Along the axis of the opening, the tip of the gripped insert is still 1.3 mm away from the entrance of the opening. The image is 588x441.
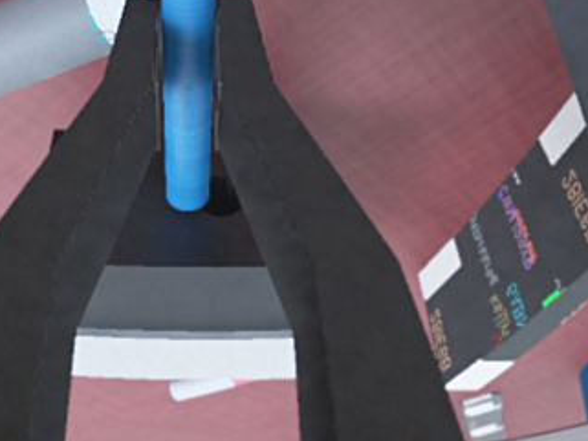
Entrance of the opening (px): (220, 198)
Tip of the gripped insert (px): (187, 194)
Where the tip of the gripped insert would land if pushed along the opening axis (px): (187, 198)
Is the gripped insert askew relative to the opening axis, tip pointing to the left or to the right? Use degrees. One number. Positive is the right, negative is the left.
0
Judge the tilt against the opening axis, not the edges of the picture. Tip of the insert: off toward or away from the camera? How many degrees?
Toward, 2°
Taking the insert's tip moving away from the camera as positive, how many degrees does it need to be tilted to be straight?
2°
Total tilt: 2 degrees
